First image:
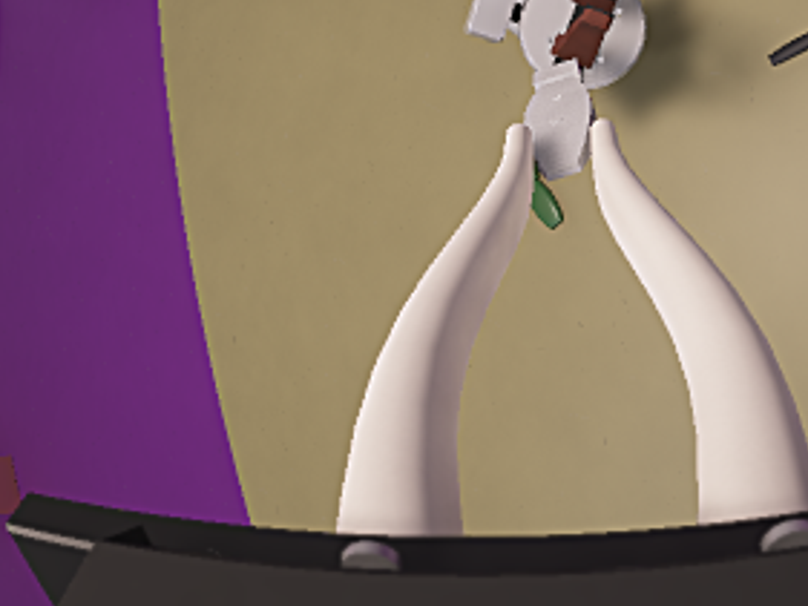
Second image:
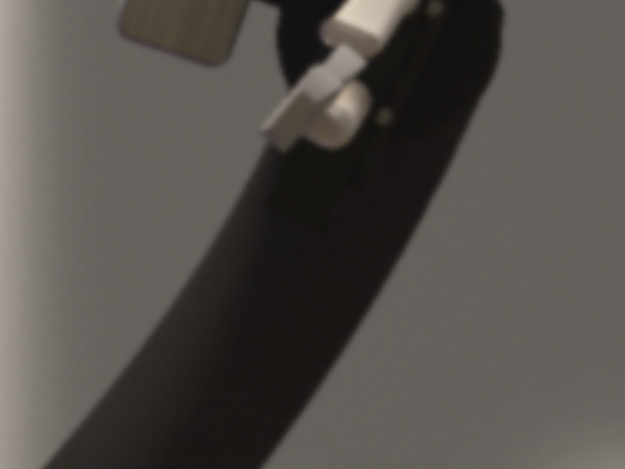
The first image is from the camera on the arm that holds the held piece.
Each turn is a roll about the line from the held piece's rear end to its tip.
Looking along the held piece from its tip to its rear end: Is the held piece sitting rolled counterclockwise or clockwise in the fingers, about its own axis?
clockwise
